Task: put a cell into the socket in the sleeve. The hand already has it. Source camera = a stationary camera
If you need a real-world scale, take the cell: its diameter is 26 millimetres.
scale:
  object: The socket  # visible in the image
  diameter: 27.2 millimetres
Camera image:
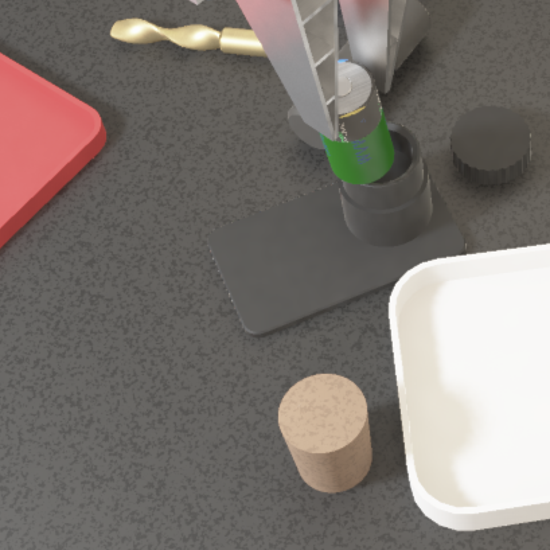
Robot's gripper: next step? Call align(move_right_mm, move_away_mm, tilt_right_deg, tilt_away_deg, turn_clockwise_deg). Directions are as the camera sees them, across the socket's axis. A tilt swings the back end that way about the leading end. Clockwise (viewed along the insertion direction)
align(7.1, 6.2, 4, 4, 0)
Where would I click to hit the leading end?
(362, 157)
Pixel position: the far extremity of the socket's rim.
(375, 126)
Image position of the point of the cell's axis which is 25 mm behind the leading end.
(351, 123)
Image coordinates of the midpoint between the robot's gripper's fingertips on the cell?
(347, 105)
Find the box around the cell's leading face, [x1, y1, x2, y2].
[330, 129, 394, 184]
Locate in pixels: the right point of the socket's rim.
(412, 147)
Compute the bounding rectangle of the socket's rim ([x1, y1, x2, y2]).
[346, 126, 412, 180]
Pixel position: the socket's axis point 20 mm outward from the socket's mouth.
(375, 123)
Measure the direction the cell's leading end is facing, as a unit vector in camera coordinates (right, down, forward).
[0.03, 0.48, 0.88]
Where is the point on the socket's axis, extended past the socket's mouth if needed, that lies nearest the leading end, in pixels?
(377, 142)
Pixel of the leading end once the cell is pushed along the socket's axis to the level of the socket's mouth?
(364, 167)
